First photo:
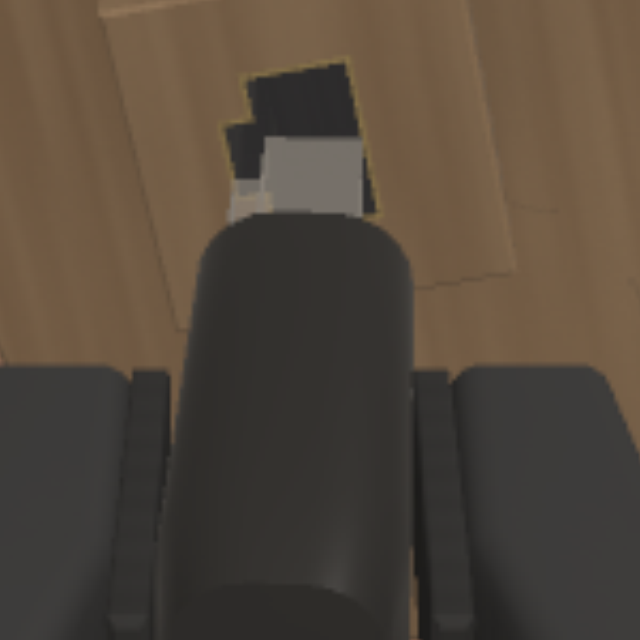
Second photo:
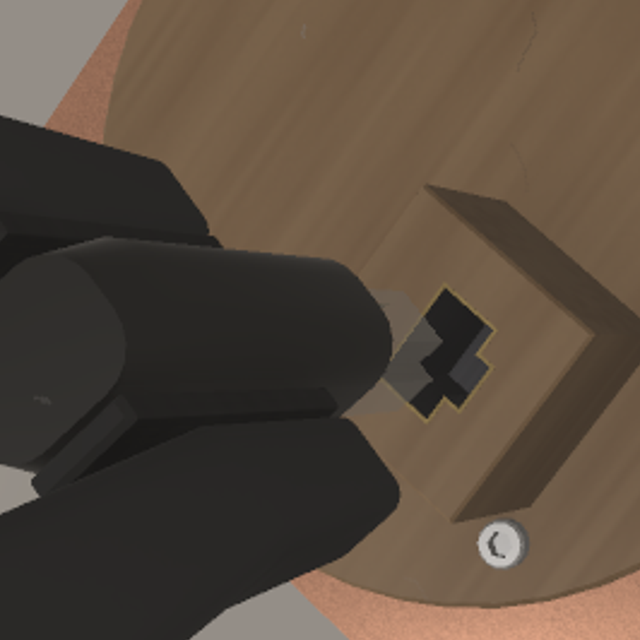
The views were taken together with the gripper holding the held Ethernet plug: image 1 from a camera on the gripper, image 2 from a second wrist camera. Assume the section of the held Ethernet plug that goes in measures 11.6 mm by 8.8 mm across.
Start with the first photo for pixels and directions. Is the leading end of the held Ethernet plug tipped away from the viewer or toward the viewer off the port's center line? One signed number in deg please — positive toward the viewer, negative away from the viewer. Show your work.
Leading end at (314, 211)
30 mm back along its center line: (294, 469)
If it were straight, that would be at (317, 453)
The difference has a component of 15.8 px away from the viewer
At about 14.77 px/mm, that's 15.8 / 14.77 = 1.1 mm
Its tail end leans asin(1.1 / 30) = 2° that way, so its leading end points toward the viewer
So: +2

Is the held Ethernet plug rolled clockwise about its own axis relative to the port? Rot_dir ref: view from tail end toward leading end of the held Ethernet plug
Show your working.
Across its leading end, its midline runs from (250, 210) to (378, 212)
Matched to the port, that would run from (251, 220) to (377, 202)
So it's rolled about 11° clockwise
So: Yes

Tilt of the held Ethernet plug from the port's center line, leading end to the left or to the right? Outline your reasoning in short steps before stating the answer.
Leading end at (314, 211)
30 mm back along its center line: (294, 469)
If it were straight, that would be at (317, 453)
The difference has a component of 23.8 px to the left
At about 17.22 px/mm, that's 23.8 / 17.22 = 1.4 mm
Its tail end leans asin(1.4 / 30) = 3° that way, so its leading end points to the right
So: Right

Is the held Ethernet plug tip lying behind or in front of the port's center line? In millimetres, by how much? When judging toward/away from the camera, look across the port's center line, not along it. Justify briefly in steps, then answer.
The first photo: leading end at (314, 211), port at (311, 147)
The second photo: leading end at (383, 353), port at (436, 353)
Let g be the gap along the axis, d the offset away from the first photo's camera, and s the offset to the right in the first photo
s ≈ 0.1 mm
In the first photo it looks 4.4 mm out along the axis: 0.44 g + 0.9 d = 4.4
In the second photo it looks 5.1 mm out along the axis: 0.49 g - 0.66 d + 0.57 s = 5.1
Solving: g = 10.2 mm, d = -0.1 mm
So: 0.1 mm in front

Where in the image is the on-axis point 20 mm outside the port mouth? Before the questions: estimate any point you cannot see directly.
(313, 284)

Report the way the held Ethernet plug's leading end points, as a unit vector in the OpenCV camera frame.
[0.05, -0.39, 0.92]

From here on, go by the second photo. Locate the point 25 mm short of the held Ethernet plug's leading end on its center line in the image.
(240, 355)

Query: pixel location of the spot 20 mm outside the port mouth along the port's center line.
(329, 352)

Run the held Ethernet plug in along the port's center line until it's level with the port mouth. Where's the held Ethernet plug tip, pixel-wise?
(434, 353)

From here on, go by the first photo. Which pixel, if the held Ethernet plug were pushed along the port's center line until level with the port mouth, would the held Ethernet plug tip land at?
(313, 145)
